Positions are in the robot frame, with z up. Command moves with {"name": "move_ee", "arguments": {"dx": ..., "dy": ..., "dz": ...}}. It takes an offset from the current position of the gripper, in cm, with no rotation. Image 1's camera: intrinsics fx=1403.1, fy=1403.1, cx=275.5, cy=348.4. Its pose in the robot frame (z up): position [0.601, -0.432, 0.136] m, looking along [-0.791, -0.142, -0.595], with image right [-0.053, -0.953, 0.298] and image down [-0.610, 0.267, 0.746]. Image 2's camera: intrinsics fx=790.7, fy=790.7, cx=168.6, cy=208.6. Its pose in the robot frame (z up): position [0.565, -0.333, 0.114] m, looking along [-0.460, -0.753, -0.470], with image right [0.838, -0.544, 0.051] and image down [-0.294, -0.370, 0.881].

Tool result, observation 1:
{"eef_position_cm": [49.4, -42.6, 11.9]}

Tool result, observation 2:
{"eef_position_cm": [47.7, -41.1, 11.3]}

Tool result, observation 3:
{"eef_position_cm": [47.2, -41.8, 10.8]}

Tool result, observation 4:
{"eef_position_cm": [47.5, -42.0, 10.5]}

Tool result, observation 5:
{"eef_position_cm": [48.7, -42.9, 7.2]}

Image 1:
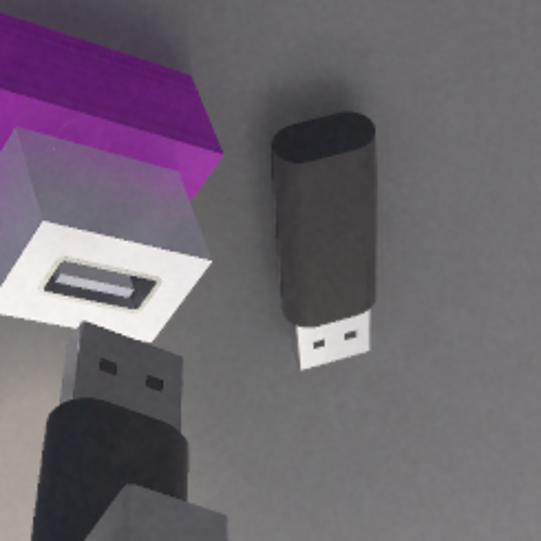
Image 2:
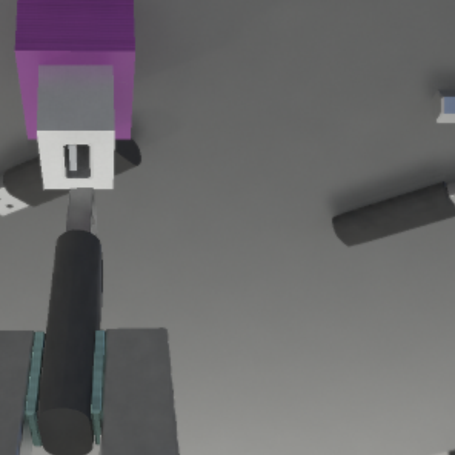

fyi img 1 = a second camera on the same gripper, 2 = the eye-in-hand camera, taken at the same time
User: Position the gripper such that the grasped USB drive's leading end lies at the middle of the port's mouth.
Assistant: {"name": "move_ee", "arguments": {"dx": -0.1, "dy": 0.0, "dz": -1.1}}
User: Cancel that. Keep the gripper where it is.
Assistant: {"name": "move_ee", "arguments": {"dx": 0.0, "dy": 0.0, "dz": 0.0}}
